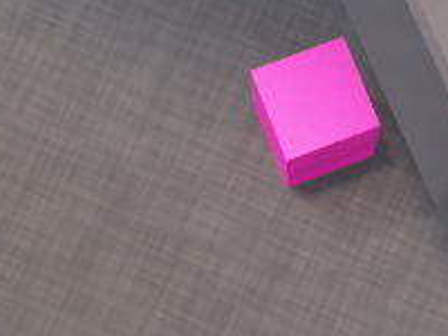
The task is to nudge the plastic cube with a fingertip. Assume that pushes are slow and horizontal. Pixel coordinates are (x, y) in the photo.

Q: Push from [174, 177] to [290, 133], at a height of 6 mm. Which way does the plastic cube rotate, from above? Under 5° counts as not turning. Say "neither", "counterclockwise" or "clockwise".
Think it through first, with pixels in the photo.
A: In the photo, it goes mostly right.
The center of mass is at [314, 115]. Projected to the push's height, it's at [313, 125].
The push's line passes through the center of mass.
Pushing right, through the center of mass, slides it with almost no turn.
Answer: neither
